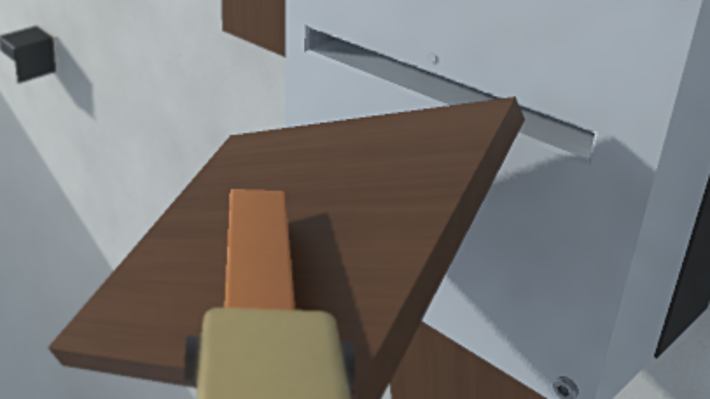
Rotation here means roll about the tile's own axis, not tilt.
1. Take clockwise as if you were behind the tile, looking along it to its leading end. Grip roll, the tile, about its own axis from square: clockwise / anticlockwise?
anticlockwise
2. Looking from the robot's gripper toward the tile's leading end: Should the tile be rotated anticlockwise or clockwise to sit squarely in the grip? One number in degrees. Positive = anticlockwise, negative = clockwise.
-26
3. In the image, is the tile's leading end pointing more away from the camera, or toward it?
away
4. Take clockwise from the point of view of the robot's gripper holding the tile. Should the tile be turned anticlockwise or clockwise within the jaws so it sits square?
clockwise
